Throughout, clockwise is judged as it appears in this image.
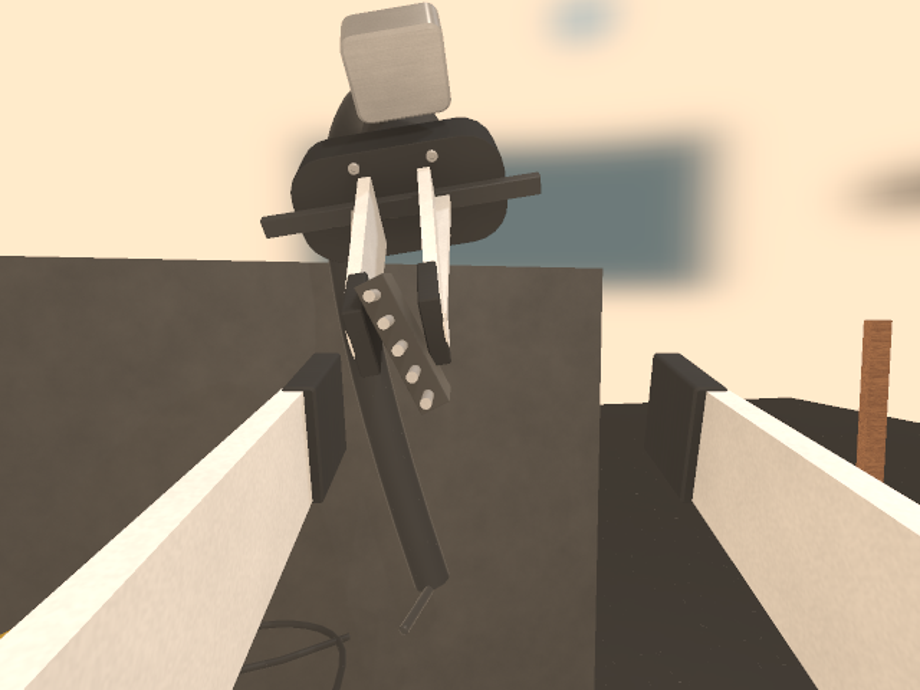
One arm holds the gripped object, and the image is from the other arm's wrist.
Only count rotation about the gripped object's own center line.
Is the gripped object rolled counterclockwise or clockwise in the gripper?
Counterclockwise
